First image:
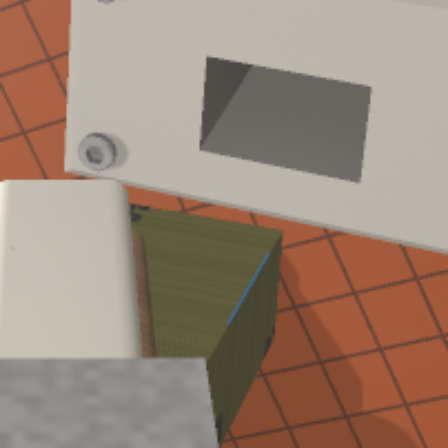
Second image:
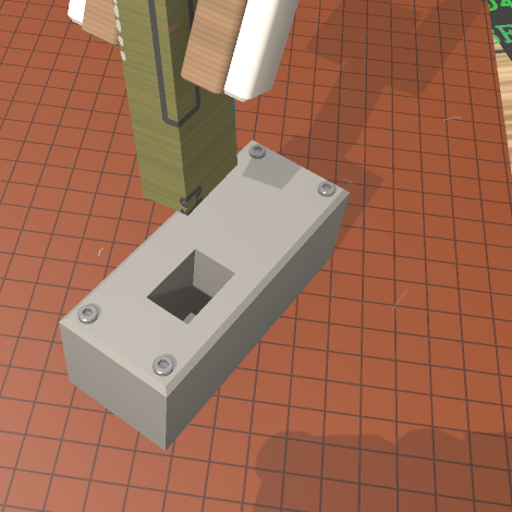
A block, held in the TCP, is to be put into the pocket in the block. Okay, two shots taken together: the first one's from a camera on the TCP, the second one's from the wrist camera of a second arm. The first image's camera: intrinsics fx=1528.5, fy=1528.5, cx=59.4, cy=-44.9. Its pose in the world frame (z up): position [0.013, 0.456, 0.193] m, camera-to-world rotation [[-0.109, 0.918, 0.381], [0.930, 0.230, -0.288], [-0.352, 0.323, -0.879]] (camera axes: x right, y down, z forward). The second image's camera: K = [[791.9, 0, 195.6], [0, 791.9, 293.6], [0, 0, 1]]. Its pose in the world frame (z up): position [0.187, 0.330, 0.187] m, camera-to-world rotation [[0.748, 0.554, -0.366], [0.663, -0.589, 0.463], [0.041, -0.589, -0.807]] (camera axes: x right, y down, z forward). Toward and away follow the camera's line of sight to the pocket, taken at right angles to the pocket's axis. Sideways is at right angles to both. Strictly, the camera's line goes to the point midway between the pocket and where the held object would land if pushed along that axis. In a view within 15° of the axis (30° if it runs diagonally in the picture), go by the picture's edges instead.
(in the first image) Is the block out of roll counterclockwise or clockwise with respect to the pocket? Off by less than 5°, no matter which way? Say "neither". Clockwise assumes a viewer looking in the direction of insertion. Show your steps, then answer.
Across its tip, its midline runs from [104, 250] to [274, 281]
Matched to the pocket, that would run from [104, 246] to [273, 285]
So it's rolled about 2° counterclockwise
Answer: neither
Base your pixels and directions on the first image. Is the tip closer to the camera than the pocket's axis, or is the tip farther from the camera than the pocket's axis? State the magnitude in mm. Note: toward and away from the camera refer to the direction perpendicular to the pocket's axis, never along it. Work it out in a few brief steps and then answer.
The first image: tip at [187, 265], pocket at [283, 119]
The second image: tip at [191, 182], pocket at [191, 285]
Let g be the gap along the axis, d the offset away from the first image's camera, and s the offset to the right in the first image
s ≈ -1.6 mm
In the first image it looks 18.8 mm out along the axis: 0.47 g + 0.88 d + 0.01 s = 18.8
In the second image it looks 23.7 mm out along the axis: 0.6 g - 0.65 d + 0.46 s = 23.7
Solving: g = 40.5 mm, d = -0.2 mm
Answer: closer, 0.2 mm
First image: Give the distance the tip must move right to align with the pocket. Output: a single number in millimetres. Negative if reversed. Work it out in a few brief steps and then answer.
Tip at [187, 265], pocket at [283, 119]
Gap along the axis ≈ 40.4 mm
Pushed straight in, it lands at [273, 111]
Its miss has a component of 12.3 px left
Scale that way ≈ 7.74 px/mm
Offset = 12.3 / 7.74 = 1.6 mm
Answer: 1.6
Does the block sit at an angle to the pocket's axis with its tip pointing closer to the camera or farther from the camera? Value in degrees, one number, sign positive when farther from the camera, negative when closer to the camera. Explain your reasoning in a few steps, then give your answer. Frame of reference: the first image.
If it were straight, the block would be seen about 35° from end-on
It's seen about 27° from end-on
Its rear end leans 35 - 27 = 8° closer to the camera, so its tip points farther from the camera
Answer: 8
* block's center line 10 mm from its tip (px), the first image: [162, 302]
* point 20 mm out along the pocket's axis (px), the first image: [245, 189]
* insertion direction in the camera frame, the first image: [0.35, -0.32, 0.88]
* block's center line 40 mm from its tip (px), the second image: [176, 24]
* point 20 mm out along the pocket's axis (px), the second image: [194, 237]
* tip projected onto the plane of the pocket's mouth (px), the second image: [185, 286]
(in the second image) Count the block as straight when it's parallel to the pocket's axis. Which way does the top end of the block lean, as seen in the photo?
Left
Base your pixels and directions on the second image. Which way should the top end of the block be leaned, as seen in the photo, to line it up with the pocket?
Right
